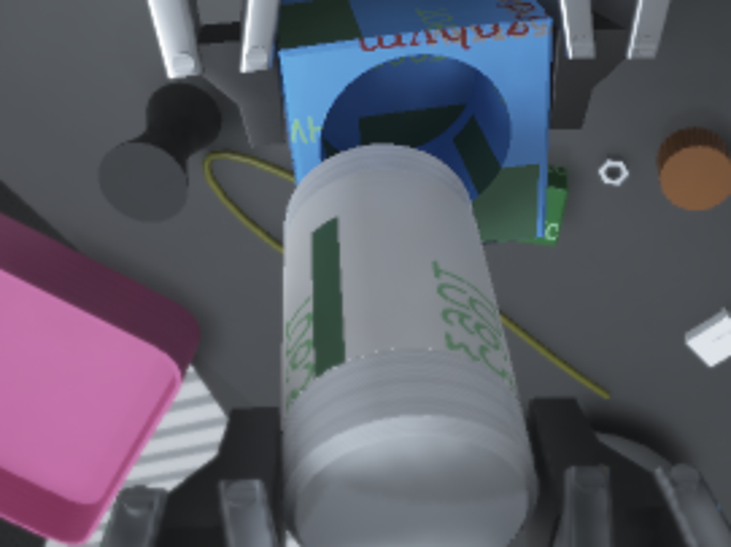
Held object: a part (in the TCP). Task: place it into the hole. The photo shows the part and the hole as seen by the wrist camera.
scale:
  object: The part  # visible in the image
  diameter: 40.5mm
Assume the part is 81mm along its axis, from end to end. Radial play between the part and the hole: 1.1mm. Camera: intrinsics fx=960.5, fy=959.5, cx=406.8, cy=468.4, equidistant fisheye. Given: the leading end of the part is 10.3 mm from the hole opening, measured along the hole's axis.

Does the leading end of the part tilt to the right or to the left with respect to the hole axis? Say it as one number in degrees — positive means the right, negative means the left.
+5
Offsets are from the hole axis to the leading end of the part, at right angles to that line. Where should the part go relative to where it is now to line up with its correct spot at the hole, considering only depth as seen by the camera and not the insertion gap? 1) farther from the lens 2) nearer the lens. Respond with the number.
2
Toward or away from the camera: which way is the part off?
Away from the camera
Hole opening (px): (416, 142)
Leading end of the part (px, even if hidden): (379, 220)
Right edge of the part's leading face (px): (460, 198)
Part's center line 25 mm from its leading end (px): (386, 290)
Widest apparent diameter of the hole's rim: 194 px
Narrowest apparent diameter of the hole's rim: 164 px
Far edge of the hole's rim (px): (440, 217)
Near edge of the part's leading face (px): (353, 152)
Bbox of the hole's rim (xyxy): [319, 54, 510, 222]
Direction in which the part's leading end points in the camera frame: [-0.08, -0.75, 0.66]
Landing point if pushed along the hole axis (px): (371, 196)
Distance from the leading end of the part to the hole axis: 16.4 mm
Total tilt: 6°
